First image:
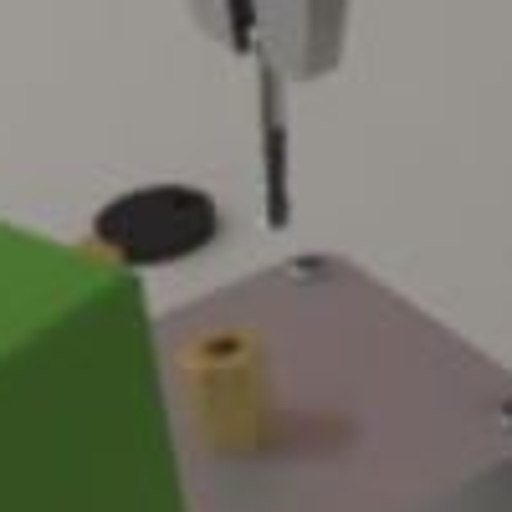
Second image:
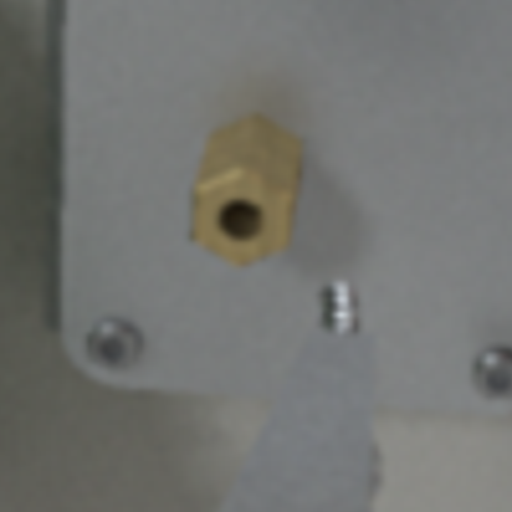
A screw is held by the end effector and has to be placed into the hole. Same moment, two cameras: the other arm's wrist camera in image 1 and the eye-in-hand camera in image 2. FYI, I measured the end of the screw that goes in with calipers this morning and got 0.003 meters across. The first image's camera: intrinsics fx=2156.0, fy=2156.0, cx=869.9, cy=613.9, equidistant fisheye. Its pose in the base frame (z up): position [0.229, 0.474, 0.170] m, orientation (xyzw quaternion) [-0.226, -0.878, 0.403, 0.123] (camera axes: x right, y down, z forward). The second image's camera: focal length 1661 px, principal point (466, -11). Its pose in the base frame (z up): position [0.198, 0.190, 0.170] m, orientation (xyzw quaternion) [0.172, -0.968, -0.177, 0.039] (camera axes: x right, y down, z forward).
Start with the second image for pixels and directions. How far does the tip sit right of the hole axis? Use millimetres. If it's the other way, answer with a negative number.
9.3
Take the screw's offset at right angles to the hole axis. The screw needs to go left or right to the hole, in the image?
Left
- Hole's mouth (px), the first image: (221, 346)
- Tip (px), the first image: (276, 225)
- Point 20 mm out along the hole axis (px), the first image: (197, 194)
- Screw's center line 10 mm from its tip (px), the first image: (273, 145)
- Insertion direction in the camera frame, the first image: [-0.03, 0.76, 0.64]
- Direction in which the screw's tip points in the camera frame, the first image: [-0.10, 0.80, 0.59]
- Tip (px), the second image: (337, 296)
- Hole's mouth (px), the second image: (241, 220)
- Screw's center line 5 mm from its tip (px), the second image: (339, 329)
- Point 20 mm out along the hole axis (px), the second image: (212, 343)
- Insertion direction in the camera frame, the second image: [-0.01, -0.36, 0.93]
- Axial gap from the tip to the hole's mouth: 12.1 mm
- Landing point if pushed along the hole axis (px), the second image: (345, 225)
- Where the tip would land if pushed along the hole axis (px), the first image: (288, 315)
